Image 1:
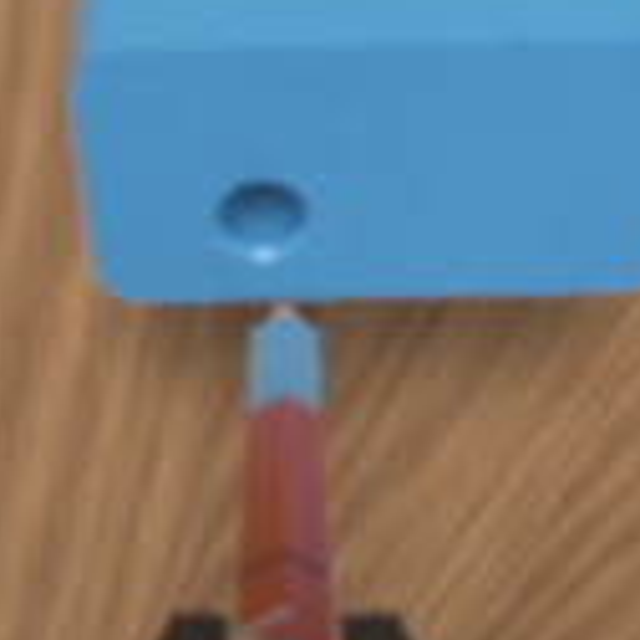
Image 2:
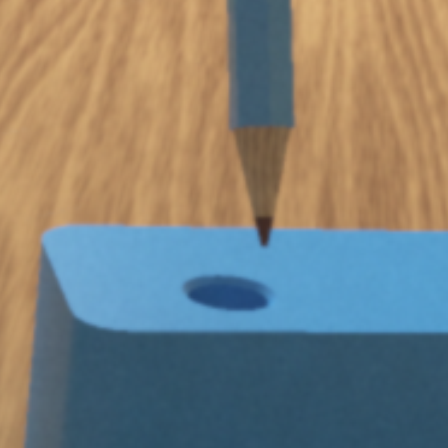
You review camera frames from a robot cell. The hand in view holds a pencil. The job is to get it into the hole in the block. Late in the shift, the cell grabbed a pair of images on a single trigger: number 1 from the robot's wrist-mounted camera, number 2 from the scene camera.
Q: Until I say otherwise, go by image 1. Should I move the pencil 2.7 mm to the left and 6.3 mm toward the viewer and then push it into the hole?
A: Not yet. Swing the pencil's tail end 24° away from the viewer, pivoting on its leading end. Then make that move, and slide it straight in.
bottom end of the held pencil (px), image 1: (284, 302)
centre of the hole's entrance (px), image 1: (262, 221)
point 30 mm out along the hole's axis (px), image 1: (267, 380)
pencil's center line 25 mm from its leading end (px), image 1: (284, 373)
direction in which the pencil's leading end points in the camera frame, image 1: [0.00, -0.51, 0.86]
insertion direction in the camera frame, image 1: [-0.03, -0.81, 0.59]
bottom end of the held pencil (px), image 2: (264, 247)
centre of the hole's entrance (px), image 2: (229, 292)
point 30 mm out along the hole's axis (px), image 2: (250, 97)
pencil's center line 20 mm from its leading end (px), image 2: (261, 108)
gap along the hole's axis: 9.6 mm
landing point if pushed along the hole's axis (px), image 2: (257, 308)
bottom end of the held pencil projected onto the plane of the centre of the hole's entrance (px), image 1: (282, 255)
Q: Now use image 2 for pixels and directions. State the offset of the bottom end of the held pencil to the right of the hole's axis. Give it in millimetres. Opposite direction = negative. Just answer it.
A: 4.4
